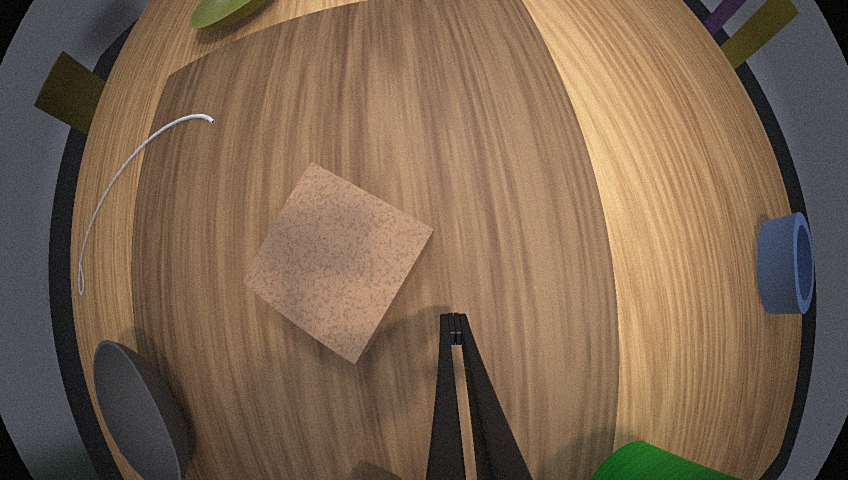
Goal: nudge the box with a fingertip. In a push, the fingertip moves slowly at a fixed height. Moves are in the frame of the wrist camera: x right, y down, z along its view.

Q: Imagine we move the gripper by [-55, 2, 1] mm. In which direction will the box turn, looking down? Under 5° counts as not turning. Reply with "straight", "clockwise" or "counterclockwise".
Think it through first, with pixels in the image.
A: The push goes from [452, 318] to [340, 320].
In the image, it goes mostly left.
The center of mass is at [338, 260].
The push's line passes below the center of mass.
Pushing left, below the center of mass, turns it clockwise.
Answer: clockwise

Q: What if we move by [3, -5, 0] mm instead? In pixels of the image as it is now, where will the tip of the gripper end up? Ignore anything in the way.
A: [459, 309]

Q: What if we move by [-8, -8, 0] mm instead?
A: [437, 302]
